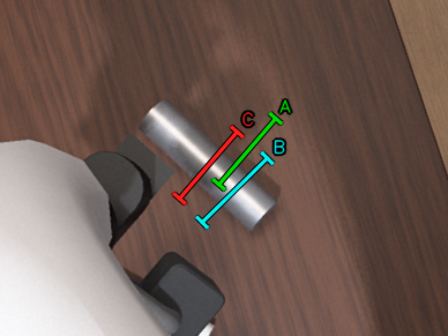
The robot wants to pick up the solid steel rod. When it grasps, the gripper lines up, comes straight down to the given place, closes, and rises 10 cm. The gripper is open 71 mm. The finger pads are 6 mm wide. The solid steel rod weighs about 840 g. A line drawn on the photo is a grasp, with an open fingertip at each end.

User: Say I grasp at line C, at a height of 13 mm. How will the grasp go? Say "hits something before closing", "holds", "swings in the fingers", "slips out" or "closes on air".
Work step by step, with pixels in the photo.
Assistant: Open fingertips: (179, 198) and (237, 131)
Way in: clear.
The fingers overlap it by 20 mm from their tips.
Width at the pads: 33 mm
Once gripped, the pads press on it head-on.
Weight: about 840 g
Center of mass: (208, 164), 1 mm horizontally from the middle of where it's gripped
The pads can hold that.
Answer: holds
